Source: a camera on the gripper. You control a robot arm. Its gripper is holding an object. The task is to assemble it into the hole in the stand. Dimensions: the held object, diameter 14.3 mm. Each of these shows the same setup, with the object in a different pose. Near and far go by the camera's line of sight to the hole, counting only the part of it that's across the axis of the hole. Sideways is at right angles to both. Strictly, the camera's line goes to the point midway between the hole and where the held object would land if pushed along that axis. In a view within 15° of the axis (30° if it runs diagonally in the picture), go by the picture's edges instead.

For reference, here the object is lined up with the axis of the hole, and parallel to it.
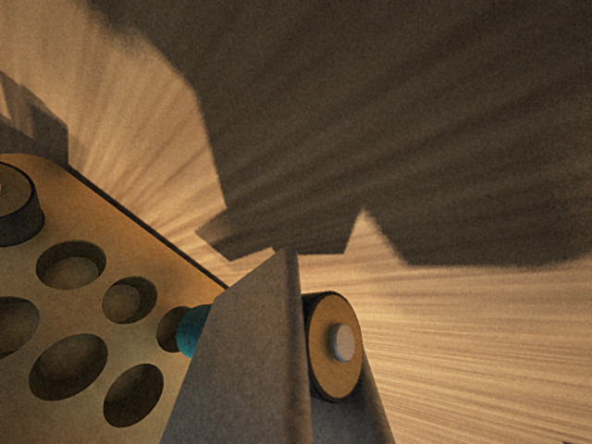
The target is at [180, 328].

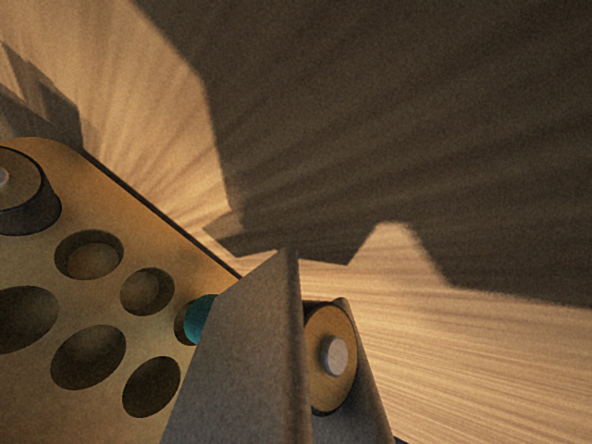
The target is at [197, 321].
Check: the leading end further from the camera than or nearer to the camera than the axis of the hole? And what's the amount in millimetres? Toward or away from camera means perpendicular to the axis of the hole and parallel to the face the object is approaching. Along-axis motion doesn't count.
1 mm nearer
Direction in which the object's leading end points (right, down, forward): [-0.64, 0.25, 0.73]
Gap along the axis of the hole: 11 mm

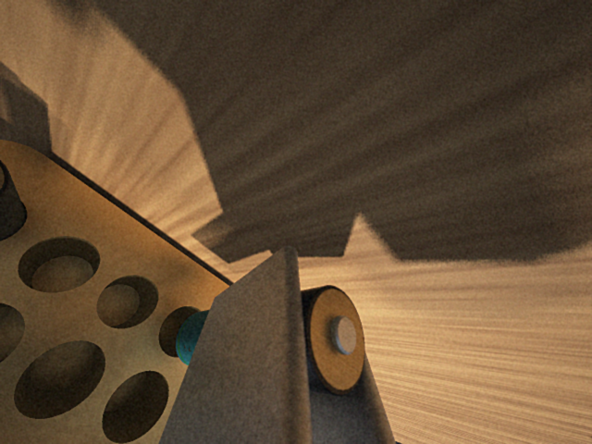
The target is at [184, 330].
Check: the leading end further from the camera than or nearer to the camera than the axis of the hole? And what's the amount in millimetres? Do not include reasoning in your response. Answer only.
2 mm further
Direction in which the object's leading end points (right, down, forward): [-0.68, 0.37, 0.64]
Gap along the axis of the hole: 11 mm

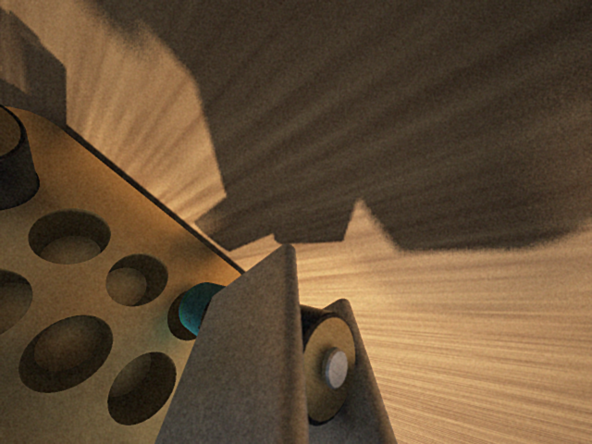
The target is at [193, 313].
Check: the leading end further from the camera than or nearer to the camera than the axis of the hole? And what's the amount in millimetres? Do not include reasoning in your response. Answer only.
1 mm further
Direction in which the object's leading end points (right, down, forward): [-0.67, 0.14, 0.73]
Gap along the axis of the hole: 4 mm

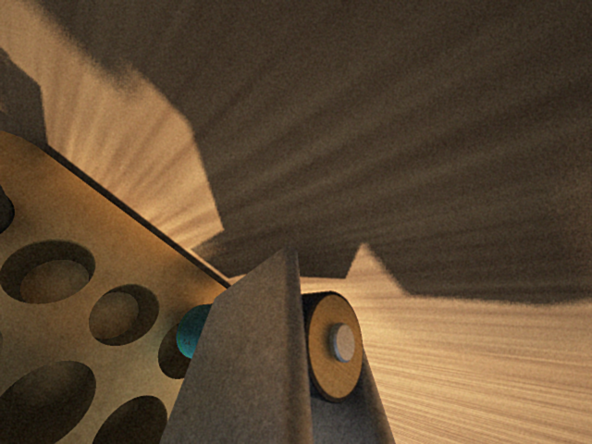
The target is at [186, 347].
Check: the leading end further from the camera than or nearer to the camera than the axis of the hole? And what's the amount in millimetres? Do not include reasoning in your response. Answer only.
2 mm further
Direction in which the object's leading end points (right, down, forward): [-0.68, 0.32, 0.66]
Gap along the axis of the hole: 3 mm

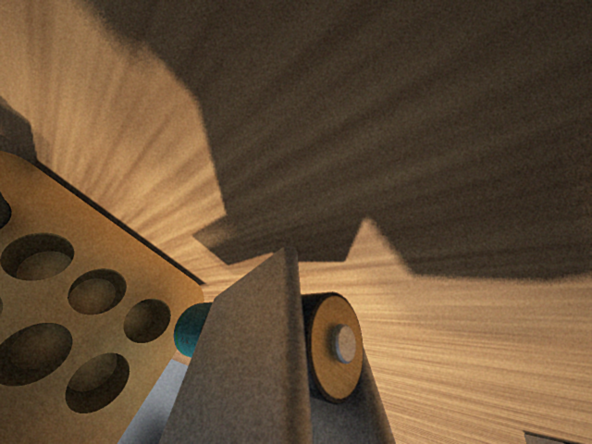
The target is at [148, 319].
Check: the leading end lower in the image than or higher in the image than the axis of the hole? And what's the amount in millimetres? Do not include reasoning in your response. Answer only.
2 mm lower
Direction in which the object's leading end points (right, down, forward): [-0.69, 0.31, 0.65]
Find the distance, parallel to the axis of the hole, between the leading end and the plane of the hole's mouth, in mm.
Unclear from nearly end-on: probably 22 to 33 mm. A look from the side would help.

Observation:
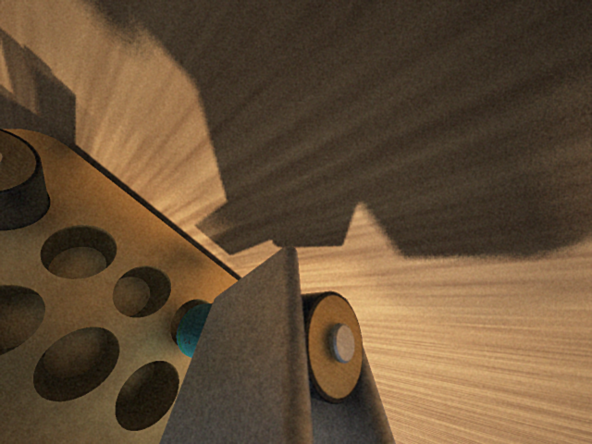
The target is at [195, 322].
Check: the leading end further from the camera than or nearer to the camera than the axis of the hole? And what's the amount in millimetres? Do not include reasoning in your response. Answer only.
1 mm nearer
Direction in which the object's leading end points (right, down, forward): [-0.68, 0.32, 0.66]
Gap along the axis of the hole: 8 mm

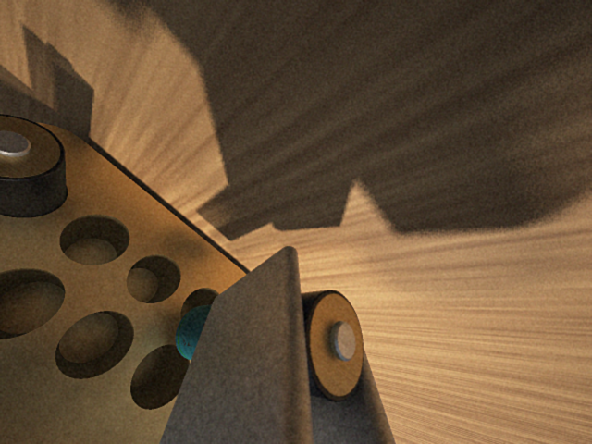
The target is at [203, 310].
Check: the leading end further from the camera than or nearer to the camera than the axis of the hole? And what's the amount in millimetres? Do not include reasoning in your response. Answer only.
3 mm nearer
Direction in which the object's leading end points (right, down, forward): [-0.68, 0.33, 0.65]
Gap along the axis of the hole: 8 mm
